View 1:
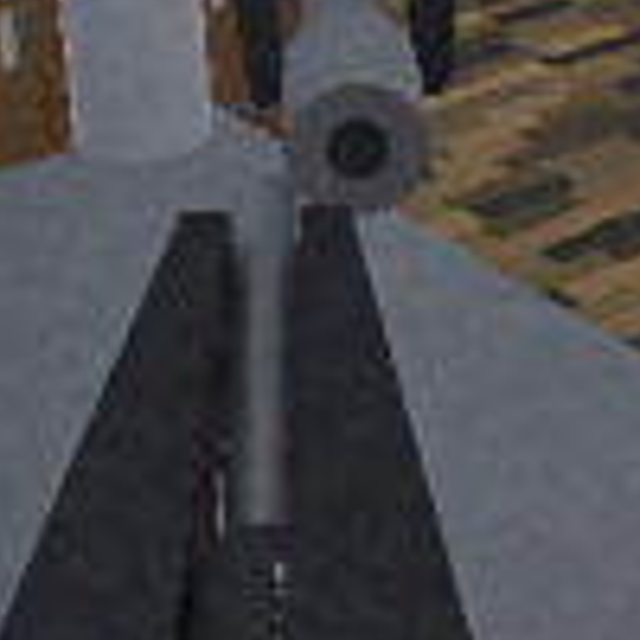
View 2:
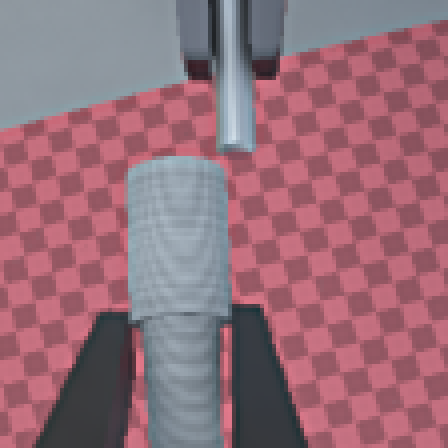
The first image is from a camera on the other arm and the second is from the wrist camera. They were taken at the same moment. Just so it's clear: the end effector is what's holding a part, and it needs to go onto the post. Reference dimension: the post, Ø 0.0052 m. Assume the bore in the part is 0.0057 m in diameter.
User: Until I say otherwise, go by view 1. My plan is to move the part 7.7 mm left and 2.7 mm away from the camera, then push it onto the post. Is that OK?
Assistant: Yes. It's already straight, so go ahead.
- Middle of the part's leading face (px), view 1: [357, 150]
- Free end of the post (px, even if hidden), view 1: [267, 197]
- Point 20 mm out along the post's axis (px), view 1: [268, 112]
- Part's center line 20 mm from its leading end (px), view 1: [349, 70]
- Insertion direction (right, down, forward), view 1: [0.08, 0.42, -0.90]
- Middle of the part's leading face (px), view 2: [176, 172]
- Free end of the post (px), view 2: [237, 154]
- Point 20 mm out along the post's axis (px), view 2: [244, 305]
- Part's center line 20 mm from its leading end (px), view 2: [181, 327]
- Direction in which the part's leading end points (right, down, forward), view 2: [-0.05, -0.98, 0.20]
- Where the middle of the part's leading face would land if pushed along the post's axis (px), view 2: [175, 151]
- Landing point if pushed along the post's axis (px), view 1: [359, 162]
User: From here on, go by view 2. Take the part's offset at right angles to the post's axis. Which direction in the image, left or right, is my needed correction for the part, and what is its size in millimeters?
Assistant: Right, 7.9 mm
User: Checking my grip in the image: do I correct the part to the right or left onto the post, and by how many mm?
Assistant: Right, 7.9 mm
